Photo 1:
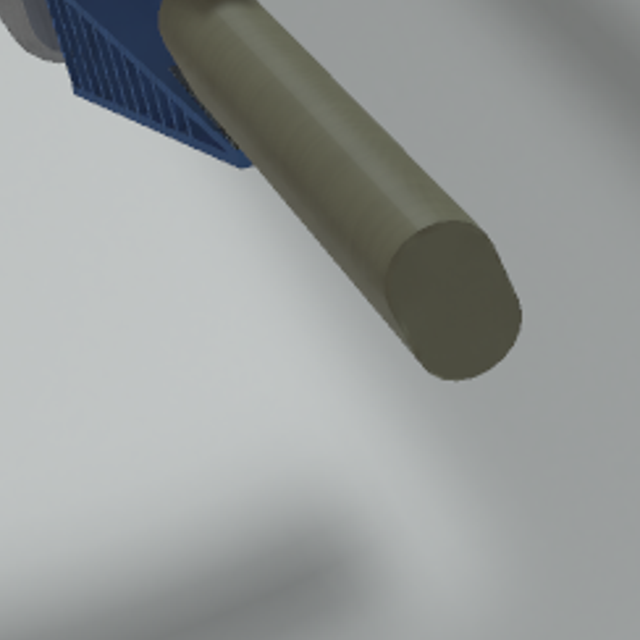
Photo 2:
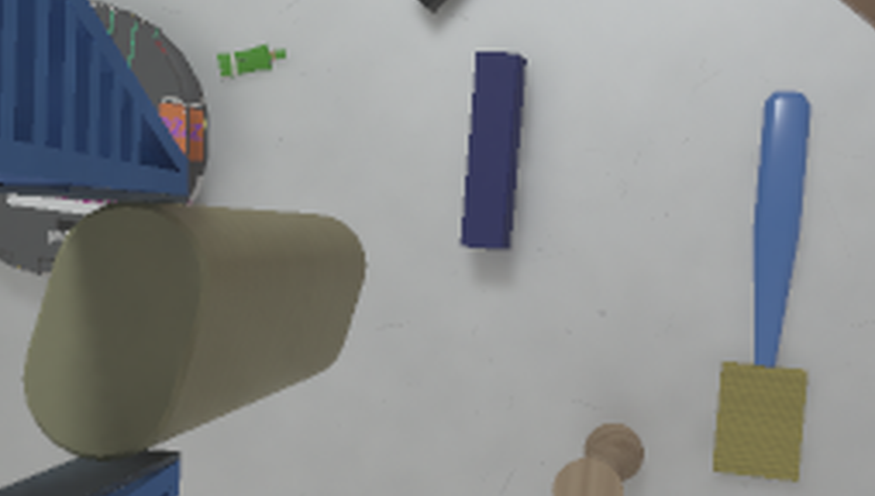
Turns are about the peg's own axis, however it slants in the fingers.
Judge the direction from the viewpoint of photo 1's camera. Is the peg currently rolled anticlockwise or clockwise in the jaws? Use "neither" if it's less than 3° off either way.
anticlockwise
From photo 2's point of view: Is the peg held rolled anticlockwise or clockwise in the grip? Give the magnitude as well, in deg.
clockwise, 16°
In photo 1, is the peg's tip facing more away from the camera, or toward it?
toward
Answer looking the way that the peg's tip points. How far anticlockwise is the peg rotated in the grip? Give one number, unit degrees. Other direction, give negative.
-16
